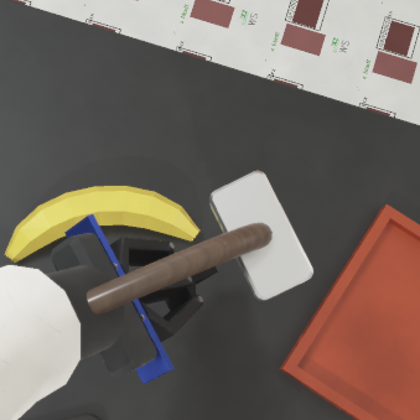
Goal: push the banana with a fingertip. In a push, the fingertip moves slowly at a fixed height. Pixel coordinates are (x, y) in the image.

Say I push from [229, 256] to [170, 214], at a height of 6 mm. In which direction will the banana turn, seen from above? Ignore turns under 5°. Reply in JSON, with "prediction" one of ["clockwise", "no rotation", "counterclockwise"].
{"prediction": "counterclockwise"}
